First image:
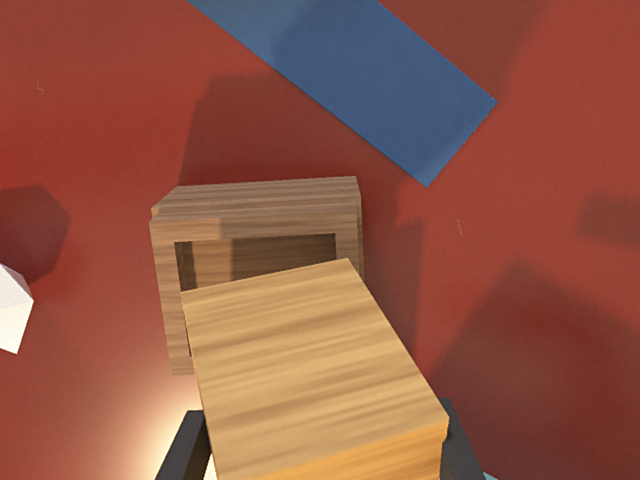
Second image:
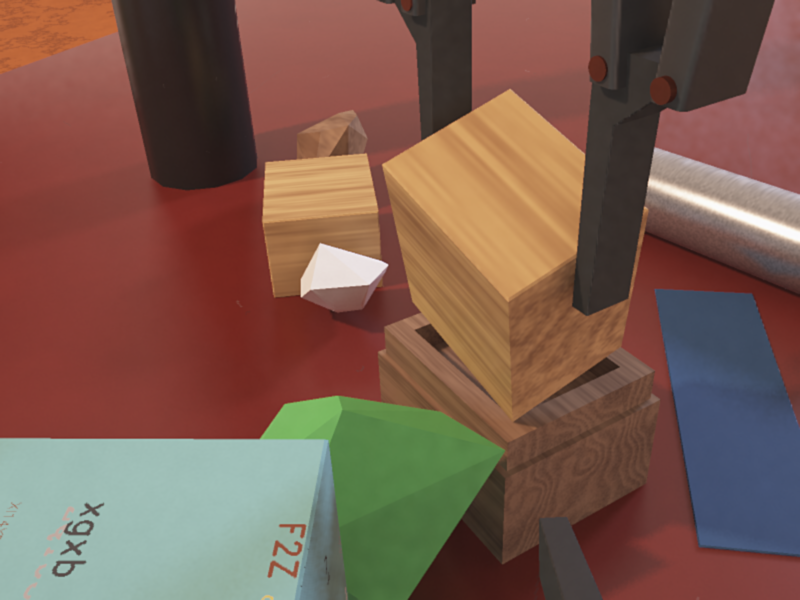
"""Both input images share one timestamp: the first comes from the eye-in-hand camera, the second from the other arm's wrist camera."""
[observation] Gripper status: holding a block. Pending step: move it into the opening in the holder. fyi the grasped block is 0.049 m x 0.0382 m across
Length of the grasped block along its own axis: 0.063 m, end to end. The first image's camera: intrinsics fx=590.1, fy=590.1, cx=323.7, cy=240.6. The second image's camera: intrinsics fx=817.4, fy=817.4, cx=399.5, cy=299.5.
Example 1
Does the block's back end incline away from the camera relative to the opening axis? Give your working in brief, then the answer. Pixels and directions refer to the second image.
If it were straight, the block would be seen about 55° from end-on
It's seen about 30° from end-on
Its back end leans 55 - 30 = 25° towards the camera, so its leading end points away from the camera
=> no

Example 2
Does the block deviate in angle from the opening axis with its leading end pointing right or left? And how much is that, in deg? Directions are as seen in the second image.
2° right

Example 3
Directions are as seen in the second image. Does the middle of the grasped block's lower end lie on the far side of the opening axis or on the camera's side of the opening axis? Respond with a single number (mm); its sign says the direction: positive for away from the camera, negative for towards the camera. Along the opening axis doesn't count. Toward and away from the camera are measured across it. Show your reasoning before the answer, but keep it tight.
The second image: leading end at (513, 324), opening at (513, 347)
The first image: leading end at (270, 323), opening at (260, 296)
Let g be the gap along the axis, d the offset away from the second image's camera, and s the offset to the right in the second image
s ≈ -0.2 mm
In the second image it looks 6.9 mm out along the axis: 0.8 g + 0.6 d = 6.9
In the first image it looks 5.3 mm across the axis (right is positive): -0.94 d + 0.33 s = 5.3
Solving: g = 12.9 mm, d = -5.7 mm
=> -5.7
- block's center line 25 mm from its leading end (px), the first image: (293, 382)
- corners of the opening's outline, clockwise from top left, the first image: (173, 242), (335, 233), (341, 348), (189, 356)
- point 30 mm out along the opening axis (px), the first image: (248, 338)
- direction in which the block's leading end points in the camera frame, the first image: [-0.32, -0.53, 0.79]
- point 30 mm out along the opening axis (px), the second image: (516, 263)
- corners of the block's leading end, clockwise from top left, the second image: (415, 302), (513, 239), (618, 347), (512, 420)
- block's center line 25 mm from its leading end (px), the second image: (511, 276)
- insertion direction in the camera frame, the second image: [0.04, 0.83, 0.55]
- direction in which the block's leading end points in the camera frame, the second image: [0.13, 0.53, 0.84]
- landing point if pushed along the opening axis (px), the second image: (511, 359)
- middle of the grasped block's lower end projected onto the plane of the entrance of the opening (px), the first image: (274, 306)

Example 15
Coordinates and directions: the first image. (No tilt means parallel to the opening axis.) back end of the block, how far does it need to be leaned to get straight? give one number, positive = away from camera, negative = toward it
-11°

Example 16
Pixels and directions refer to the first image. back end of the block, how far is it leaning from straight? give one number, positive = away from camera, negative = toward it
+11°

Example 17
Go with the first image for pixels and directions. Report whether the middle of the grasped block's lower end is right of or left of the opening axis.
right
